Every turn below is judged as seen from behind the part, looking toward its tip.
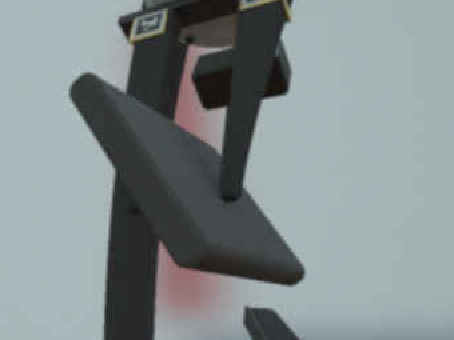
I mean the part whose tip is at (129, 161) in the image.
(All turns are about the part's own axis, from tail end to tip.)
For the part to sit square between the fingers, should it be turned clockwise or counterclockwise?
Counterclockwise
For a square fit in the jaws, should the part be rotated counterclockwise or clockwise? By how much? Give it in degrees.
29.7° counterclockwise
